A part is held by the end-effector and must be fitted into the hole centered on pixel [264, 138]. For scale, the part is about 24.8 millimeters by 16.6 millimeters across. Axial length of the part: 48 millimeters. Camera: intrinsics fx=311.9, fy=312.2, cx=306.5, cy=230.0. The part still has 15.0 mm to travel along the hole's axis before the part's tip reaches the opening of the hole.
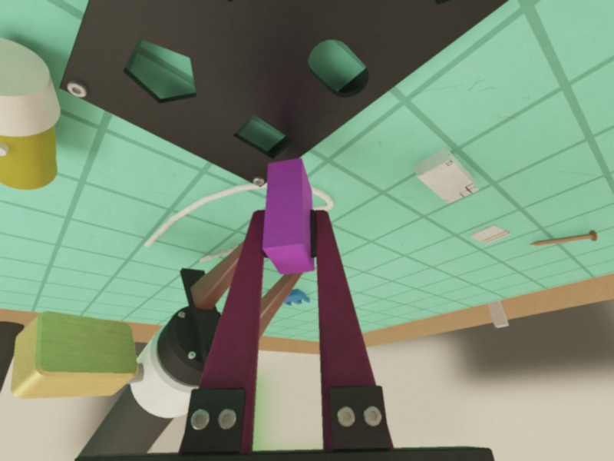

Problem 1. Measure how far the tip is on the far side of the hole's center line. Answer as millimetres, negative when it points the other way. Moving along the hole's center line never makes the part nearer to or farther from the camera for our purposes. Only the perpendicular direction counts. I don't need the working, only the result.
11.2

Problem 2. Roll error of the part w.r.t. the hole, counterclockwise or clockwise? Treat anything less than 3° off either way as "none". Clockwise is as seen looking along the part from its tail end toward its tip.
Clockwise

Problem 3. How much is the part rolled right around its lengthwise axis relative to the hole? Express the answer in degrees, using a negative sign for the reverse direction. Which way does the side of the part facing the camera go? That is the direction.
33

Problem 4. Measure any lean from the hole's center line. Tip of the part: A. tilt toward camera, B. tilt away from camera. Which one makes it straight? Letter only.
A

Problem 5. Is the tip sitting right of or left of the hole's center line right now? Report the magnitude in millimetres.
Right, 13.7 mm

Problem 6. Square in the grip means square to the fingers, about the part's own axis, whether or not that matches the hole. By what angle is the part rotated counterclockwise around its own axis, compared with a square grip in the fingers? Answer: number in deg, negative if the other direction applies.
13

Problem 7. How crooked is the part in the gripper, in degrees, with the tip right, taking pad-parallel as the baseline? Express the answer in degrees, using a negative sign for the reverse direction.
0

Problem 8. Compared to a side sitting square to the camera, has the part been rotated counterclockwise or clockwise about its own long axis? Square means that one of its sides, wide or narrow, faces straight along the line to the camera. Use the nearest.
Counterclockwise

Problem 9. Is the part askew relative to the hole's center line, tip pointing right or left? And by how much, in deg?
Right, 2°

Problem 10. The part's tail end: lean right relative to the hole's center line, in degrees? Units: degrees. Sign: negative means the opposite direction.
-2

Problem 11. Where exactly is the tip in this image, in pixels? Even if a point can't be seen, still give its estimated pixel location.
(291, 176)

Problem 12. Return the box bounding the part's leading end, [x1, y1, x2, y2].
[270, 158, 310, 193]

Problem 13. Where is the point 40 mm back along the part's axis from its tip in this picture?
(290, 244)

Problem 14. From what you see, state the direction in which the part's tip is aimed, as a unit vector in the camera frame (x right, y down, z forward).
[-0.02, -0.84, 0.54]

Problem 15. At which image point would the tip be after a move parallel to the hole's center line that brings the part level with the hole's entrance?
(290, 154)

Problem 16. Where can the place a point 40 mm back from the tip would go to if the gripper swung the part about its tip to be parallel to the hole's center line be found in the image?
(293, 247)
